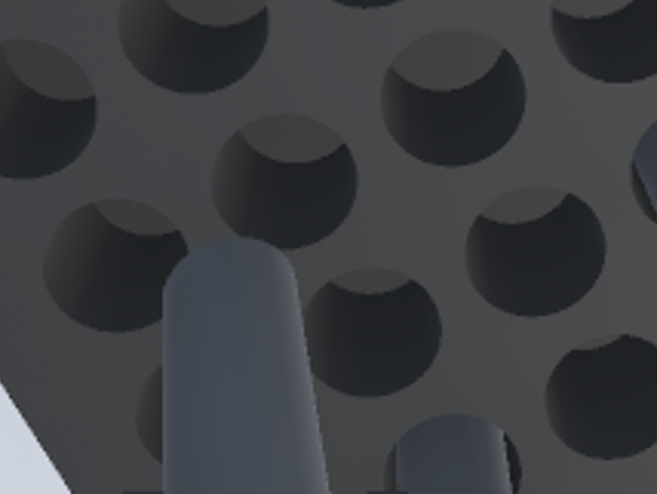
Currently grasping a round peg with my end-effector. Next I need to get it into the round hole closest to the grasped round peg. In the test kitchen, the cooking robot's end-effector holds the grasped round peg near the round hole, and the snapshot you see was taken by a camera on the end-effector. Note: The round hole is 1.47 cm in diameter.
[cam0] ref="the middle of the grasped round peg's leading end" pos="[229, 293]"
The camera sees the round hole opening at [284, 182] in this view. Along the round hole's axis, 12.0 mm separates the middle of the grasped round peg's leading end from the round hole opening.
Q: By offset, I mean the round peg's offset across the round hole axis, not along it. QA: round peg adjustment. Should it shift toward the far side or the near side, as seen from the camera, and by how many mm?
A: Near side, 4.6 mm

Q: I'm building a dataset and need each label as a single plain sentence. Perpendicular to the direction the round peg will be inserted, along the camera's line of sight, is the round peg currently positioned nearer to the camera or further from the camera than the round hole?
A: It is positioned further from the camera.

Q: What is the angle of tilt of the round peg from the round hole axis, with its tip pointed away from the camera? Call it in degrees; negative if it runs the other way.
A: -6

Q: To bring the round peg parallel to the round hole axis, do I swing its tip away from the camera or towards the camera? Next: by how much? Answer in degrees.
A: 6 degrees away

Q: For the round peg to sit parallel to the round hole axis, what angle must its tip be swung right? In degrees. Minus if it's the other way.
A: 11

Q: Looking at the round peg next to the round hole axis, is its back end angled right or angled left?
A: Right

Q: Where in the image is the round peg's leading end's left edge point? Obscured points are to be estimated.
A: [163, 293]

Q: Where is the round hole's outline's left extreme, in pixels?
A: [211, 172]

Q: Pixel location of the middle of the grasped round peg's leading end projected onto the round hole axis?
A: [274, 251]

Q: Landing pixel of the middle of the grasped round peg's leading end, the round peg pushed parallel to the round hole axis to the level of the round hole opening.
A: [244, 220]
